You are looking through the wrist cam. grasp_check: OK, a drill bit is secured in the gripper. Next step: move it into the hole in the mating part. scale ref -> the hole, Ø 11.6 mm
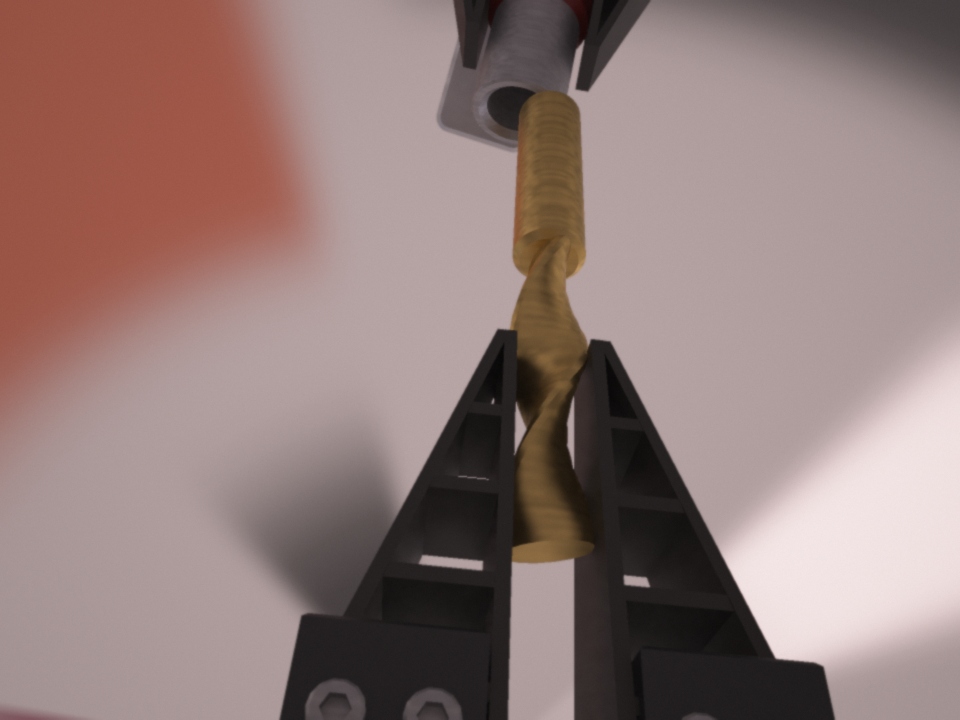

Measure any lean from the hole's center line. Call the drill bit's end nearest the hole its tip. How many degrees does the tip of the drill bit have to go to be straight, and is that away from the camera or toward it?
16°, toward the camera
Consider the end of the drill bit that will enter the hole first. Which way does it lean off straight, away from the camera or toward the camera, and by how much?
Away from the camera, 16°
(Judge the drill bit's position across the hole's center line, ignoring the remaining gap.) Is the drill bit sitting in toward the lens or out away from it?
in
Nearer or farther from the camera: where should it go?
farther
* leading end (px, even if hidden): [549, 114]
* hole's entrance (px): [516, 114]
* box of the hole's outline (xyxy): [485, 91, 547, 136]
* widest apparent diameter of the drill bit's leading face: 49 px
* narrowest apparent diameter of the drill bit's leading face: 43 px
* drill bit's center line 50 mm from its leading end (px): [548, 313]
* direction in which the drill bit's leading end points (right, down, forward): [0.06, -0.76, 0.65]
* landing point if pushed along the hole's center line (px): [551, 107]
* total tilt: 17°
